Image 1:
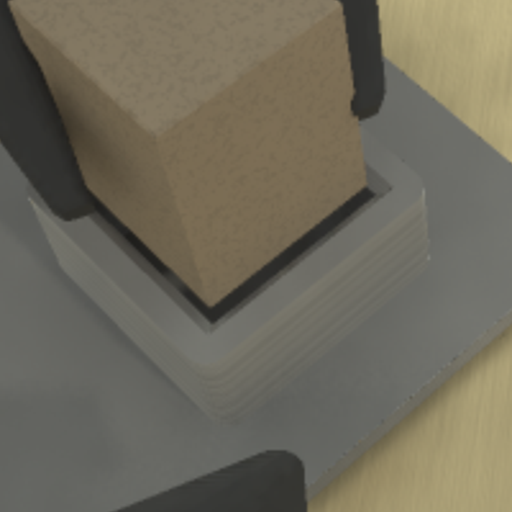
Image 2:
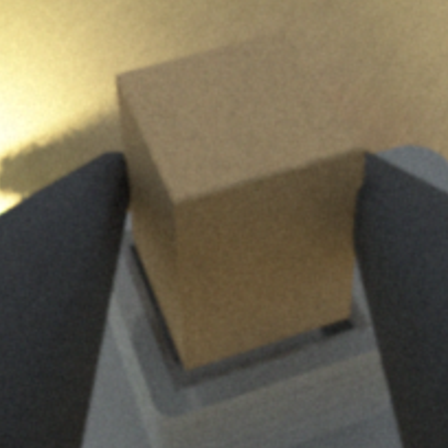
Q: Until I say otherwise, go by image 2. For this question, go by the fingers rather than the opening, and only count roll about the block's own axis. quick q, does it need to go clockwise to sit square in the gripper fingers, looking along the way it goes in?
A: yes
